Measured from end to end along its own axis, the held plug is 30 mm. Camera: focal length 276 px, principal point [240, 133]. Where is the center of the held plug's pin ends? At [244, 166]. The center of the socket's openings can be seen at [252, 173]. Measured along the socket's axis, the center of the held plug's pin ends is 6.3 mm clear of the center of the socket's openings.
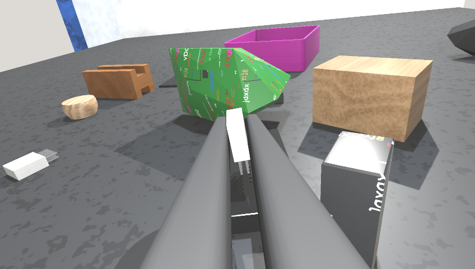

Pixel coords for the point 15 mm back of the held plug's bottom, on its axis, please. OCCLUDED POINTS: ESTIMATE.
[239, 141]
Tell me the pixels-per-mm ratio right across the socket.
1.8
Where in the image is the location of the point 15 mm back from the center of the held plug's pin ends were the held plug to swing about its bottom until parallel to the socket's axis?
[241, 141]
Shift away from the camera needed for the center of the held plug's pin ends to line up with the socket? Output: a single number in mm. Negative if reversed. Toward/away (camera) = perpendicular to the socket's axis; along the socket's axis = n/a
1
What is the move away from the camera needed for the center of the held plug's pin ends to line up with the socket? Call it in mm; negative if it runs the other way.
1
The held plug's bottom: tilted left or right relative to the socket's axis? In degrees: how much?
right, 3.8°
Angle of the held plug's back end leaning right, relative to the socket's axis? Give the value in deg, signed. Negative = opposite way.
-3.8
